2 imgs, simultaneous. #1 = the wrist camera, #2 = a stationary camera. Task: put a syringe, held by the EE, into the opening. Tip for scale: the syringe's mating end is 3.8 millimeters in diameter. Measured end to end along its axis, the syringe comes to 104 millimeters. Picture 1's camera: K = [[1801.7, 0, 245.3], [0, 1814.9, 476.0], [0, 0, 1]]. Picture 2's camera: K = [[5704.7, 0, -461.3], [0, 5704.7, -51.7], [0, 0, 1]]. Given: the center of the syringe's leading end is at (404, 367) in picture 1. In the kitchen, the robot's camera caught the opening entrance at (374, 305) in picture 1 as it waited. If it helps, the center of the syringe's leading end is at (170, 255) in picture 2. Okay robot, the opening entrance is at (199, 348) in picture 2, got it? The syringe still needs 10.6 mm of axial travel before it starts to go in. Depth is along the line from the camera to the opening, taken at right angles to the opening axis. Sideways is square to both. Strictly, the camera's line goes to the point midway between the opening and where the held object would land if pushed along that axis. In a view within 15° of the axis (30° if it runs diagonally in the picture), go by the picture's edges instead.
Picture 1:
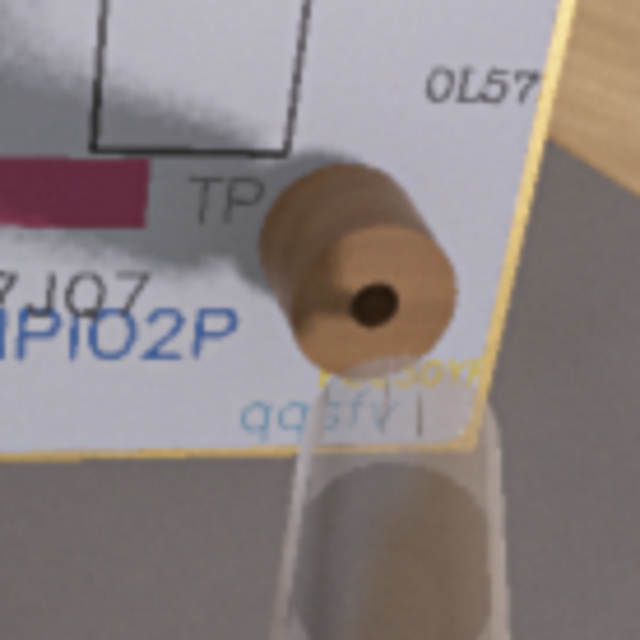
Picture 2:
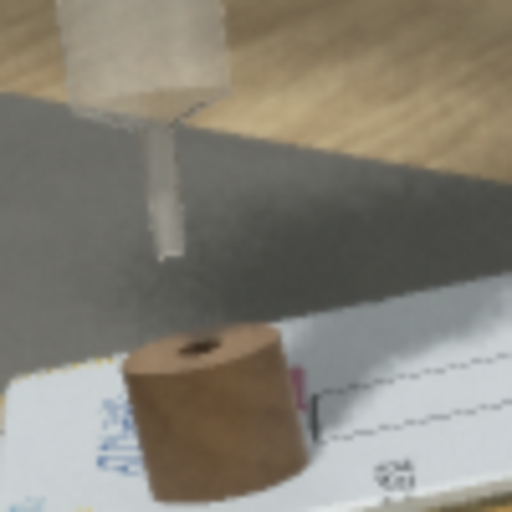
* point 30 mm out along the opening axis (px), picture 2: (136, 77)
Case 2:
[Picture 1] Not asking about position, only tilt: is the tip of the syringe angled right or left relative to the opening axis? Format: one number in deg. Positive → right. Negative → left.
12.7
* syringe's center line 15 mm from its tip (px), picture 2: (153, 115)
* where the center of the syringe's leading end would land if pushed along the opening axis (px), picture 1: (374, 312)
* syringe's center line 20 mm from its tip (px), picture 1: (398, 465)
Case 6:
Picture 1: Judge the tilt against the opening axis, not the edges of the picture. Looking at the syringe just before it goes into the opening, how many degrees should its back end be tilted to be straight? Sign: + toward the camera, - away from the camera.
-14.7°
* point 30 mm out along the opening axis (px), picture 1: (468, 476)
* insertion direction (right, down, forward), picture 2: [0.24, 0.96, 0.14]
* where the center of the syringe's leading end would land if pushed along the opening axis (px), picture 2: (192, 350)
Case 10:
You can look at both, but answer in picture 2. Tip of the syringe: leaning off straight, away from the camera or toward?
Toward
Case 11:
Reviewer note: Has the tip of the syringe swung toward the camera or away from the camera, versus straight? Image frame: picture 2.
The tip has swung 18.5° toward the camera.
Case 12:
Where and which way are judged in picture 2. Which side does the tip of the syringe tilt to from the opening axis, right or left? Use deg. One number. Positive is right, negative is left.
-5.9
